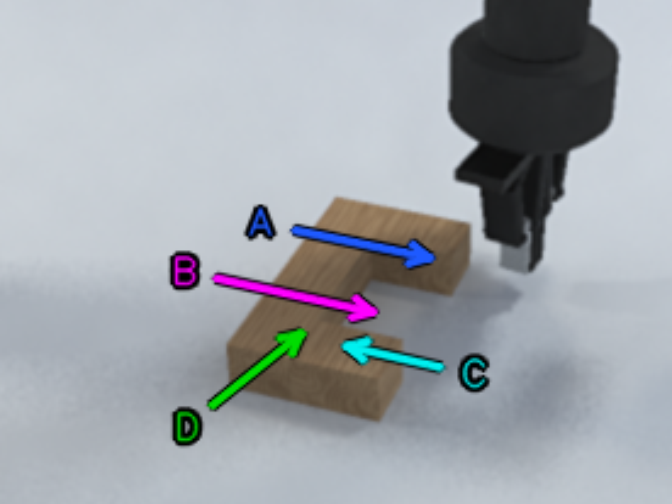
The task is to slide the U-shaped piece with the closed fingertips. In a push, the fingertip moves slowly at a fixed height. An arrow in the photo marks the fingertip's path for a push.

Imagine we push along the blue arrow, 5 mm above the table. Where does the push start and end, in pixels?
From [295, 230] to [429, 257]

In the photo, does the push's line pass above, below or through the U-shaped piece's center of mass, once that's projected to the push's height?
Above it

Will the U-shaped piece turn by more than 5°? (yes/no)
yes
